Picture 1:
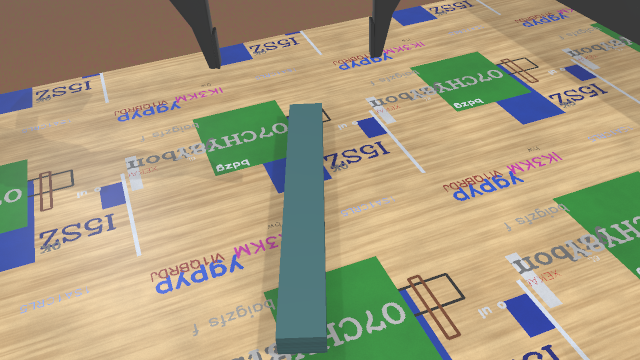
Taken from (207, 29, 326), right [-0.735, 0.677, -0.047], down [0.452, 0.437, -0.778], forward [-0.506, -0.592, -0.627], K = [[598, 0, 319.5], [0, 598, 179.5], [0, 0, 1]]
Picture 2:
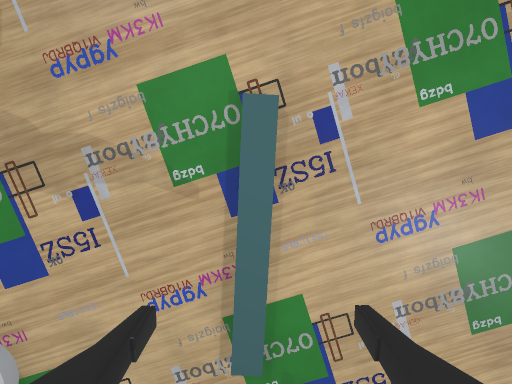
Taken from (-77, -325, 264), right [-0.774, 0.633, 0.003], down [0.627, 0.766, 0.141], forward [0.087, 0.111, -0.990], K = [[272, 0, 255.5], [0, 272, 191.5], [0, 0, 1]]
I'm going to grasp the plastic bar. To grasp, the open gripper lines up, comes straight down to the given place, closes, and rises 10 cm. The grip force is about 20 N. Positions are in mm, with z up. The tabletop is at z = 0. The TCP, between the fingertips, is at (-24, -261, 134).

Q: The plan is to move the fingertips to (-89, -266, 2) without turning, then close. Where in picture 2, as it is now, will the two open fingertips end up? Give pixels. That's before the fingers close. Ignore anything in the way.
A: (251, 191) and (355, 191)

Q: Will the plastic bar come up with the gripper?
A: No.
